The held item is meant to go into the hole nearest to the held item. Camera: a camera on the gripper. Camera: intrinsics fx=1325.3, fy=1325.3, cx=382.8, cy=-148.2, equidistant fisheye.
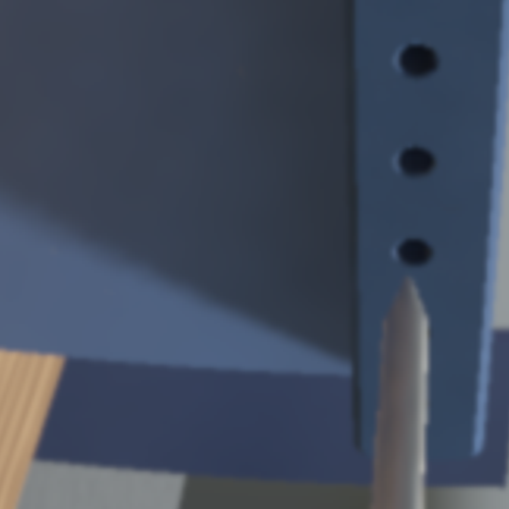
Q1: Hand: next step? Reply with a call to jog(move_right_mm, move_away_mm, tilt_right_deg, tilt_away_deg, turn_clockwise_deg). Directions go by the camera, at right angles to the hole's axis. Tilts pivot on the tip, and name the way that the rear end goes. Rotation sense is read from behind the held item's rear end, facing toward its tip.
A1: jog(0.1, -0.2, 0, 0, 0)
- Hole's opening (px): (416, 61)
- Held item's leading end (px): (407, 278)
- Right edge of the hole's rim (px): (436, 61)
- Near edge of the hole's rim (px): (417, 45)
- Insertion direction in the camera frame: [0.04, -0.44, 0.90]
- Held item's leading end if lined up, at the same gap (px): (409, 277)
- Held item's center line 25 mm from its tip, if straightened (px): (399, 490)
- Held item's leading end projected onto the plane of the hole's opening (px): (415, 62)
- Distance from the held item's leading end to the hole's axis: 0.02 cm
